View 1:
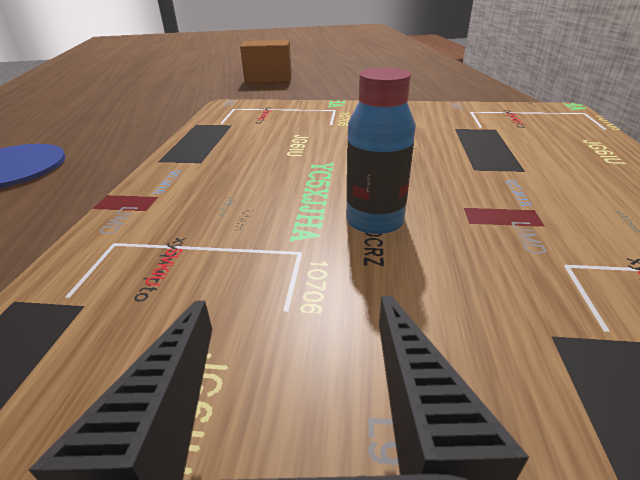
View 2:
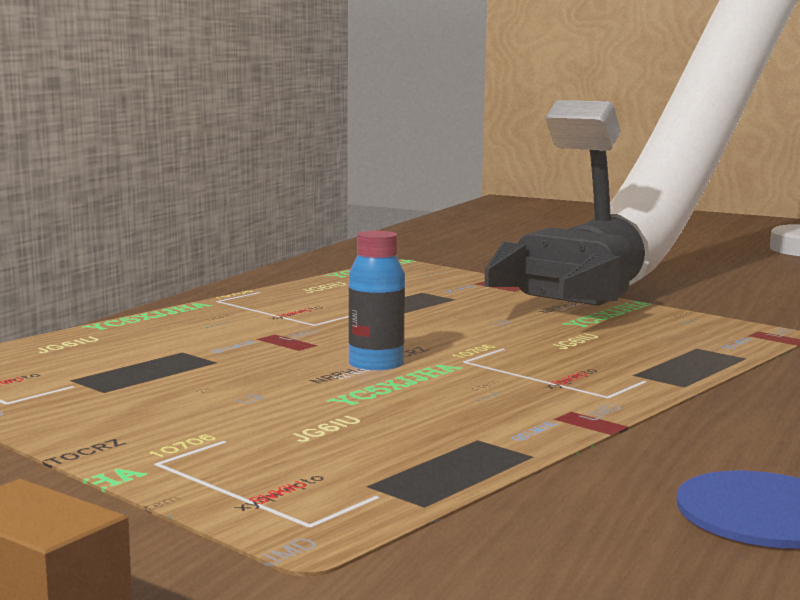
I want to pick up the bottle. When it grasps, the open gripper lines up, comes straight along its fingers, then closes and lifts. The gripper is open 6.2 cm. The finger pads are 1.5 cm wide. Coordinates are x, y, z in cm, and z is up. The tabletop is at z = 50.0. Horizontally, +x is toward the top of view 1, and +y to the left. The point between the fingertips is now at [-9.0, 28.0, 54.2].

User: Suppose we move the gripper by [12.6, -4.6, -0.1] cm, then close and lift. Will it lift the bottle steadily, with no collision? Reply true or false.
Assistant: true

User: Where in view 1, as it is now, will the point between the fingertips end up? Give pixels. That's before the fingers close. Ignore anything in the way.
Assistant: [378, 164]

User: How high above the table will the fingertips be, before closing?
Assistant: 4.1 cm

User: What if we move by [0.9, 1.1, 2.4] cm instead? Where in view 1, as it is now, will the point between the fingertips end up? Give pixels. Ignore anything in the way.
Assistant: [261, 246]

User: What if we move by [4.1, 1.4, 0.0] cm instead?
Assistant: [267, 246]

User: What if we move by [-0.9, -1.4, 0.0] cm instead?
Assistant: [333, 331]

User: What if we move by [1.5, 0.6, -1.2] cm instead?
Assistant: [283, 307]
